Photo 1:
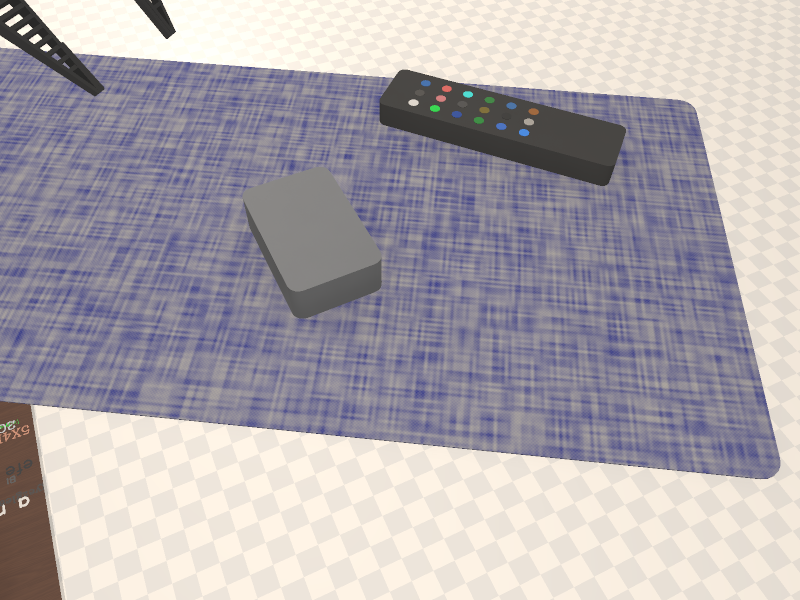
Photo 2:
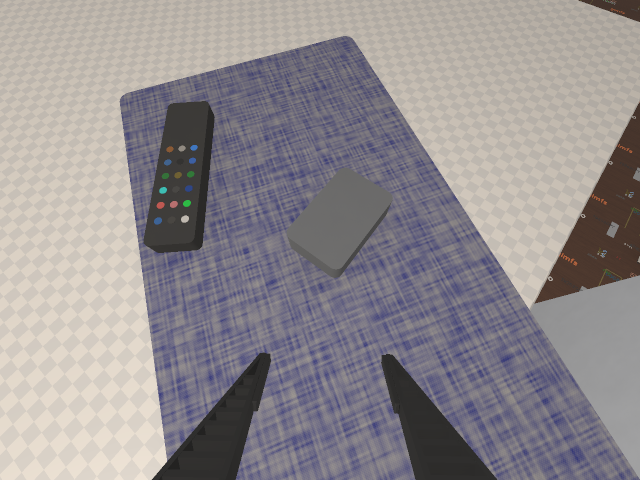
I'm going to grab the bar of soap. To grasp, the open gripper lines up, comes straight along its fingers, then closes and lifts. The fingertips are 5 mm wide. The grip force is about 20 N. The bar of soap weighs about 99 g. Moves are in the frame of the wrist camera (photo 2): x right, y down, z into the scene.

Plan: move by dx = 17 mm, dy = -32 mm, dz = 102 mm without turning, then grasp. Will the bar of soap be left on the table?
Yes

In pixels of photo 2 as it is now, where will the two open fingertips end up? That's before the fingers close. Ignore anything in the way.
(310, 271) and (375, 271)

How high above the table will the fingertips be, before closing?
7 mm

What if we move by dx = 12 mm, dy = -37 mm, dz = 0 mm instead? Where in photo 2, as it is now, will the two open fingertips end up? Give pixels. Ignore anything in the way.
(294, 282) and (405, 283)

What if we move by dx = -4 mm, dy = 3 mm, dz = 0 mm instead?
(262, 363) and (372, 364)

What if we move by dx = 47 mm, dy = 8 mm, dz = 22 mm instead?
(358, 355) and (455, 356)

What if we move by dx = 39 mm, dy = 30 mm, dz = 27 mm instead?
(344, 388) and (437, 389)

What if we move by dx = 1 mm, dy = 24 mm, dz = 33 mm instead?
(282, 374) and (372, 375)

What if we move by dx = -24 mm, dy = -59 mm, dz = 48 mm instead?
(247, 239) and (330, 239)

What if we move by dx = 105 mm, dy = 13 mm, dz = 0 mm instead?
(481, 384) and (593, 385)
